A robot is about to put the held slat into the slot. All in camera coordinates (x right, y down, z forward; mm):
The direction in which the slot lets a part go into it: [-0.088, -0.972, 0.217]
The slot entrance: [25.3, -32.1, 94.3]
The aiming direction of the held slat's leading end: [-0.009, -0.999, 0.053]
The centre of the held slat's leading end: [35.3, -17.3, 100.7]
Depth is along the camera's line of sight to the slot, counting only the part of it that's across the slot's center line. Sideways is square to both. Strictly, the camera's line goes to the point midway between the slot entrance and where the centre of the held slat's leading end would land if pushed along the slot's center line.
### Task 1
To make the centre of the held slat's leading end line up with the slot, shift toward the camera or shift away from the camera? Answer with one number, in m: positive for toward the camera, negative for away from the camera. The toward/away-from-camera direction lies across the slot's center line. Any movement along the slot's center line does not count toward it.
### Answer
+0.0120

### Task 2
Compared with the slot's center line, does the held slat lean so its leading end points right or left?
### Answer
right

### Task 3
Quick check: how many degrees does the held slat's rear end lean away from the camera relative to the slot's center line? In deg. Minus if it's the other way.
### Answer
+7

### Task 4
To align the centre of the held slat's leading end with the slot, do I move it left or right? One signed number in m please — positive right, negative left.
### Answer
-0.0049
